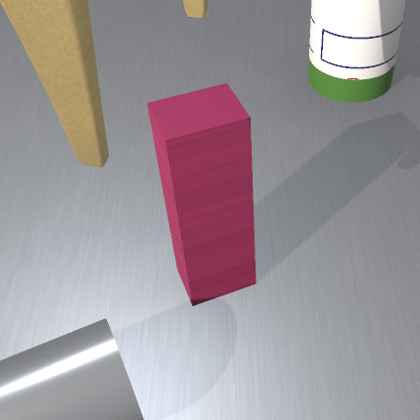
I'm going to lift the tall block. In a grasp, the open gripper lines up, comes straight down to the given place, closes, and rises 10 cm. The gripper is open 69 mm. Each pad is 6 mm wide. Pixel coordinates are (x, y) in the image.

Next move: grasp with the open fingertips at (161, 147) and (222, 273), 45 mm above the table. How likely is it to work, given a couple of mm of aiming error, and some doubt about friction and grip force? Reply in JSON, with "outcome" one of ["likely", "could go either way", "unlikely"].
{"outcome": "likely"}
